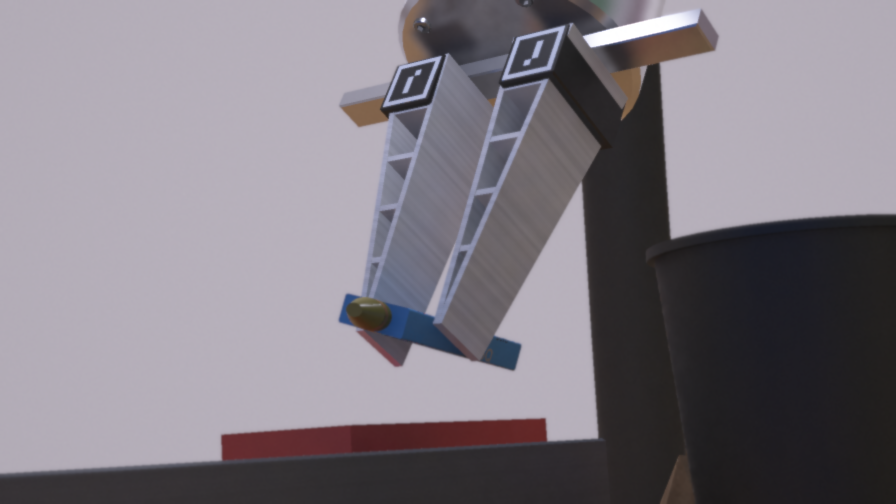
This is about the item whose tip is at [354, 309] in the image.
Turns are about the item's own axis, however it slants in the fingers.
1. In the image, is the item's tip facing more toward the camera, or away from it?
toward
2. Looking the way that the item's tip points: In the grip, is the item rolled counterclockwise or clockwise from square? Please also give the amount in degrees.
counterclockwise, 15°
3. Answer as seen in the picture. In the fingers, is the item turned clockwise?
yes
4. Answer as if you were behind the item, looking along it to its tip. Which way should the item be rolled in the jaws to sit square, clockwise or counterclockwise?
clockwise
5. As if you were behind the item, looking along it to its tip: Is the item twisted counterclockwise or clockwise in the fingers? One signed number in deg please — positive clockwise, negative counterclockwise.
-15
